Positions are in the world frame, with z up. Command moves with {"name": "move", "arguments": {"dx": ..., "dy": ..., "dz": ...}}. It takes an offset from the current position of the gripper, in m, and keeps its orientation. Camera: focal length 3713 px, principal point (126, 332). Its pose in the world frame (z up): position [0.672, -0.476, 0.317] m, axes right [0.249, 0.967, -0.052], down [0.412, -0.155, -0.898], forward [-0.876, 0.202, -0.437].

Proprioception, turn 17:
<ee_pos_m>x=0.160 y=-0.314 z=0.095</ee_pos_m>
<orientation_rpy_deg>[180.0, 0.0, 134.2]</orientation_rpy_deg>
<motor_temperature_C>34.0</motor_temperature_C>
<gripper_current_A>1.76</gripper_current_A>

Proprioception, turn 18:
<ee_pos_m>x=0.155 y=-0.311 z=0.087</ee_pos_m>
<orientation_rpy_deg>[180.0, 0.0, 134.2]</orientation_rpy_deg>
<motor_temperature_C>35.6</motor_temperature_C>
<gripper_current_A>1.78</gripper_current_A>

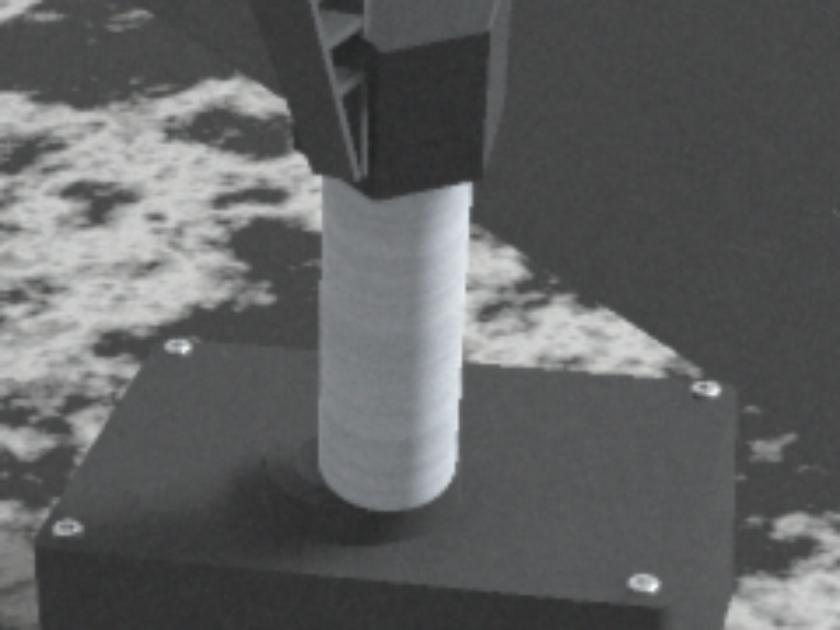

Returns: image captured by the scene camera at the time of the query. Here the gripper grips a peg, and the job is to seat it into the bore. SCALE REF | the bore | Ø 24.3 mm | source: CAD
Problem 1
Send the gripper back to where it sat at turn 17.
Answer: {"name": "move", "arguments": {"dx": 0.005, "dy": -0.003, "dz": 0.008}}
